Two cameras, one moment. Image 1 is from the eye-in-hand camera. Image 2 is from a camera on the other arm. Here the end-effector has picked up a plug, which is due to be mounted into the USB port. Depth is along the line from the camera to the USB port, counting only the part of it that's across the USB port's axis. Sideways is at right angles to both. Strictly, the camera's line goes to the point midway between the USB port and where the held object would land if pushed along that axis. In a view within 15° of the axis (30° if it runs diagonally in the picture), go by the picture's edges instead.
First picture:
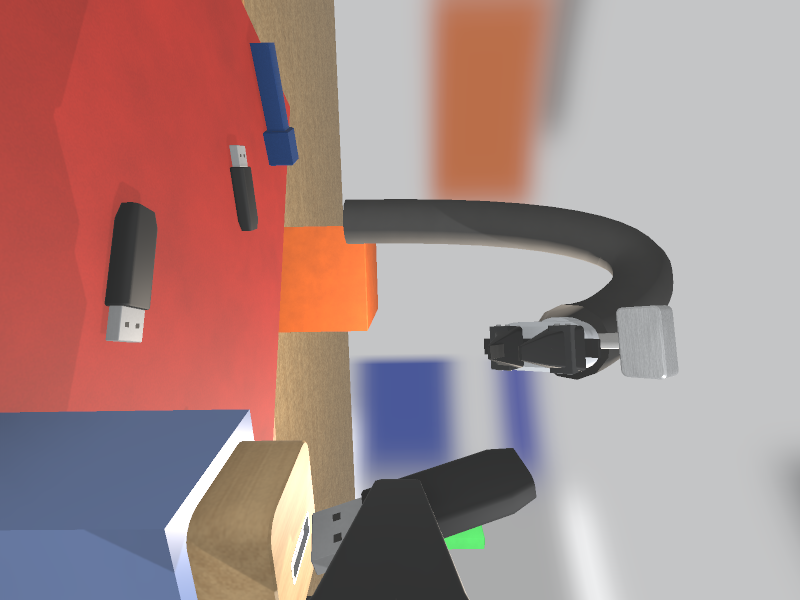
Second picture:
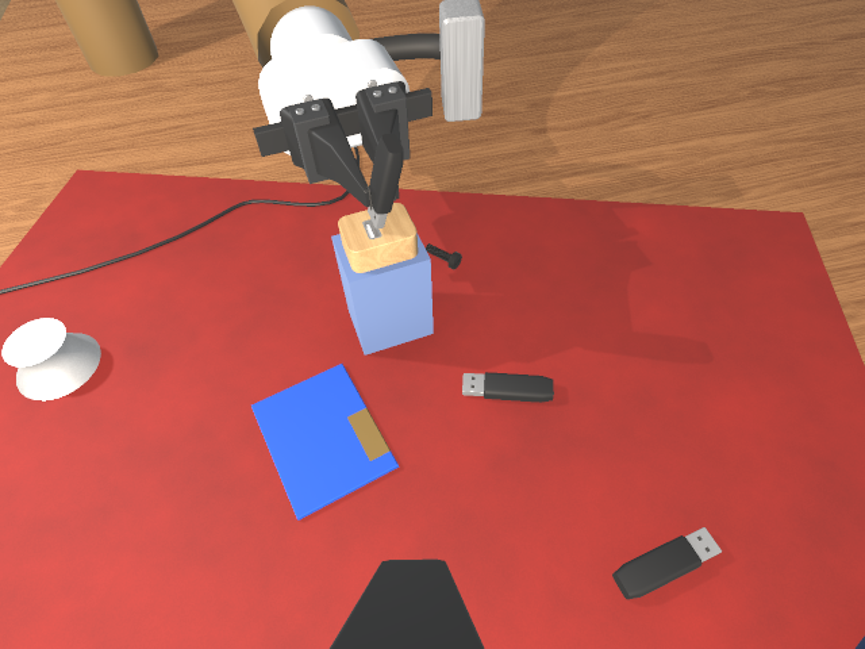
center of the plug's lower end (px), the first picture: x=314, y=542
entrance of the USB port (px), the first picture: x=301, y=545
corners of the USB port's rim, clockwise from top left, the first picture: x=307, y=514, x=309, y=531, x=294, y=580, x=292, y=562
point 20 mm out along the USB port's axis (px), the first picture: x=390, y=545
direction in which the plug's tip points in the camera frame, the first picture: [-0.96, 0.26, -0.12]
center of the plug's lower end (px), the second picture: x=375, y=219
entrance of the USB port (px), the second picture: x=372, y=229
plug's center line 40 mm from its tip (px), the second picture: x=388, y=159
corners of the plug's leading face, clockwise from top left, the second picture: x=367, y=211, x=375, y=209, x=384, y=228, x=375, y=229
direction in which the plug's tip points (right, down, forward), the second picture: [-0.22, 0.48, 0.85]
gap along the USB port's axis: 4 mm
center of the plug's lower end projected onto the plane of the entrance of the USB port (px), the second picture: x=376, y=225
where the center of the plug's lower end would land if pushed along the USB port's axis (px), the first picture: x=297, y=543

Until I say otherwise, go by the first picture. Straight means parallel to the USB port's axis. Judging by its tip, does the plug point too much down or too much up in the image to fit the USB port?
down

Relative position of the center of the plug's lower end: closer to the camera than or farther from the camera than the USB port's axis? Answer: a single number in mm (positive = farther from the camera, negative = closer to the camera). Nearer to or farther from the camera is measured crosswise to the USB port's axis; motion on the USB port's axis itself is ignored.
-3

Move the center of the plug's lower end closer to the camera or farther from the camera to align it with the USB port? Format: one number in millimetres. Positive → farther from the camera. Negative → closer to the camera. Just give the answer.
3

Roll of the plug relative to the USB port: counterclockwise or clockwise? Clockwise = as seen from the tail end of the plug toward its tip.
counterclockwise
